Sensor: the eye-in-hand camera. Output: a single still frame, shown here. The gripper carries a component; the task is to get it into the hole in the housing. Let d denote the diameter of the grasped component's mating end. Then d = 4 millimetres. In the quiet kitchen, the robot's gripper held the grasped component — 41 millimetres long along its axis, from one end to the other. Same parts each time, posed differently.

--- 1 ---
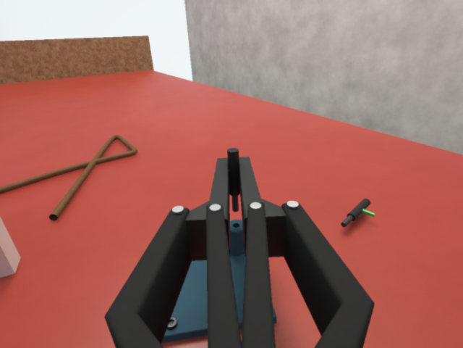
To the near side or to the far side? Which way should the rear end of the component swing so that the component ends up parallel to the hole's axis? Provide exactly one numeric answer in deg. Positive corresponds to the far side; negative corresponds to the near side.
0
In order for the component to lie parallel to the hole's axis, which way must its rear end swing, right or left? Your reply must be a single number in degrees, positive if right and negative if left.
0
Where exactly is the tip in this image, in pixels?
[235, 210]

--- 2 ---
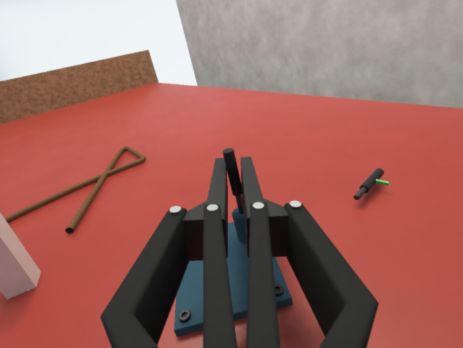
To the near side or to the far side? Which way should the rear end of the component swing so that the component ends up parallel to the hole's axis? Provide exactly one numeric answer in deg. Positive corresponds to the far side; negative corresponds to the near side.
0
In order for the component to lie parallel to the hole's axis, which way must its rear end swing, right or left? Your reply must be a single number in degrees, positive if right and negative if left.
0
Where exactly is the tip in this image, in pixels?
[241, 209]

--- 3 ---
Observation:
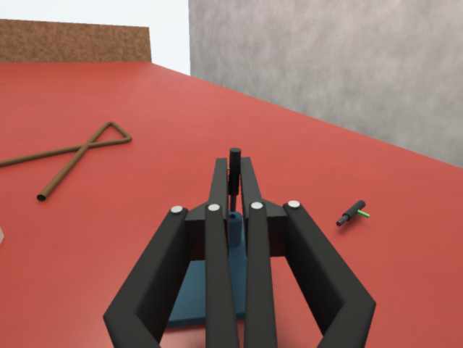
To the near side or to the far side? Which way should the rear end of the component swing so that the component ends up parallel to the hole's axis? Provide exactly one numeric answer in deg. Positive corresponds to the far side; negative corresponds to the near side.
0
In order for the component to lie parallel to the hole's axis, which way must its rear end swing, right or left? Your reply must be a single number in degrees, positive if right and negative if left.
0
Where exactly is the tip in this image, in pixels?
[232, 210]

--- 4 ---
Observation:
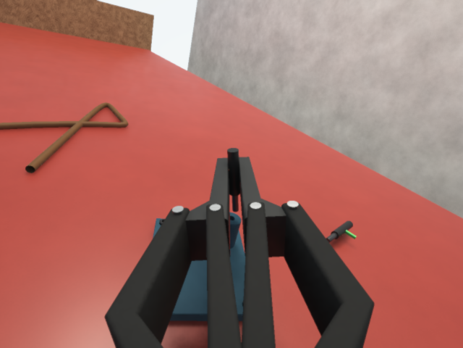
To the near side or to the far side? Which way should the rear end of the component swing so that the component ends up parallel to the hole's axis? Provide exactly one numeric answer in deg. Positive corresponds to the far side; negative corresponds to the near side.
3
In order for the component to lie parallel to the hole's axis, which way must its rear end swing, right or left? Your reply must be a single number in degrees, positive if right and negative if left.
15
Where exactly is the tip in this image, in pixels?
[235, 210]

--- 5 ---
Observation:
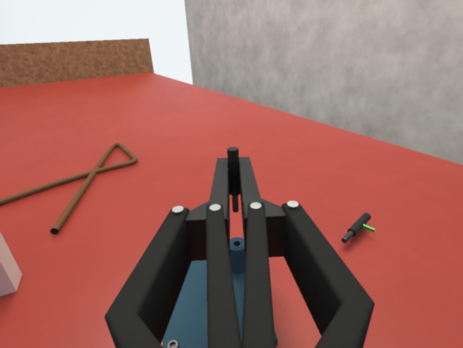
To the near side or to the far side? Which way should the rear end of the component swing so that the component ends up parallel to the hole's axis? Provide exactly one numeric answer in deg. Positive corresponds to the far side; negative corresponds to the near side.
-3
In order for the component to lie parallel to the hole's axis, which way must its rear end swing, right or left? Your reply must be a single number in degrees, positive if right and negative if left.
0
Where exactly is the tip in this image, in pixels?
[235, 210]

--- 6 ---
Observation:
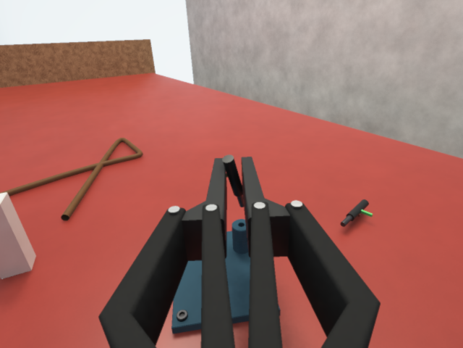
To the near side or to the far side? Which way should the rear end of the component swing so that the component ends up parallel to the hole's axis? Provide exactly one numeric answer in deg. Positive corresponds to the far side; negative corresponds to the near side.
17
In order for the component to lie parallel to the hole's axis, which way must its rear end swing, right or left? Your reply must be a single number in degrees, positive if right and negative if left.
10
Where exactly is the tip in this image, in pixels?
[242, 205]

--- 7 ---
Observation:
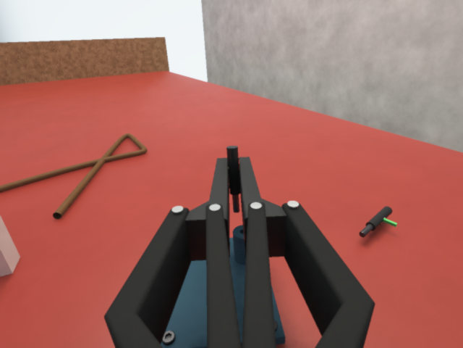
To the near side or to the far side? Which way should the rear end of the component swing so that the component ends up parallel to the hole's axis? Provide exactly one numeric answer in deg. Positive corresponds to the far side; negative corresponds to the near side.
-7
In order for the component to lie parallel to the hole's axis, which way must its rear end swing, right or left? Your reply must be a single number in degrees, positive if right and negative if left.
1
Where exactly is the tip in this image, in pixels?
[236, 211]
